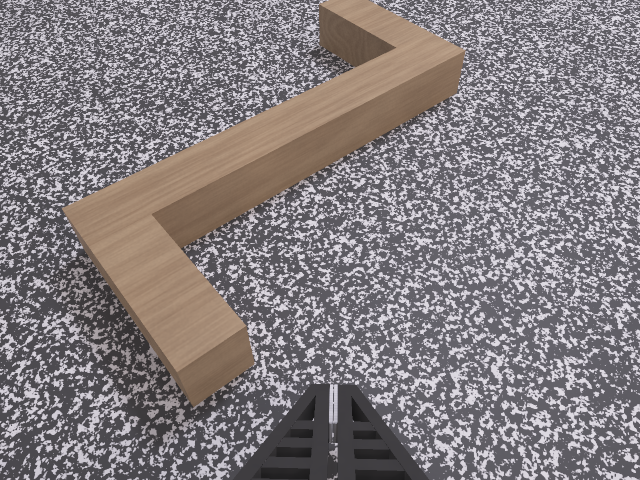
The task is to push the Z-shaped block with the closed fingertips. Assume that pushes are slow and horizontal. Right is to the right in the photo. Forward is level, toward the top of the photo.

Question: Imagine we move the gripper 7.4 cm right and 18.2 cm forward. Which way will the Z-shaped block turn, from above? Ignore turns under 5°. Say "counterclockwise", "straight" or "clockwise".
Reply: straight

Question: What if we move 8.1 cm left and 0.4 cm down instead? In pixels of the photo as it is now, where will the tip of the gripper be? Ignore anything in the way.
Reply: (11, 403)

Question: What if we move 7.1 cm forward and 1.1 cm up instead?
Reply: (330, 167)

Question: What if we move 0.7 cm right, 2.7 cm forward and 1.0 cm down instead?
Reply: (357, 319)
